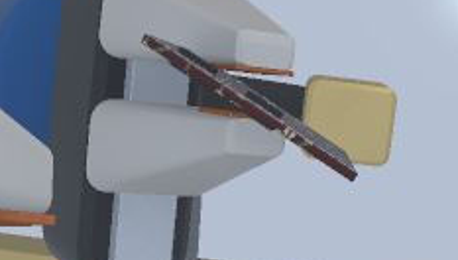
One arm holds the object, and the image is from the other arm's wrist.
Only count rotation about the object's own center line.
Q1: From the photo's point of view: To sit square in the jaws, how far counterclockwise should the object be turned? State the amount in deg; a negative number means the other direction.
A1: 27
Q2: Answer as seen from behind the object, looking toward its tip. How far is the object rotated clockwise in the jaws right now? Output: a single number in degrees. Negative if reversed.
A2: -27
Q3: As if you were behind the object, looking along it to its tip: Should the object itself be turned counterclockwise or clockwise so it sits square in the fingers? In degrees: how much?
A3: Clockwise, 27°
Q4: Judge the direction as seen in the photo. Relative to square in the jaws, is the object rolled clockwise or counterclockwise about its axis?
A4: Clockwise
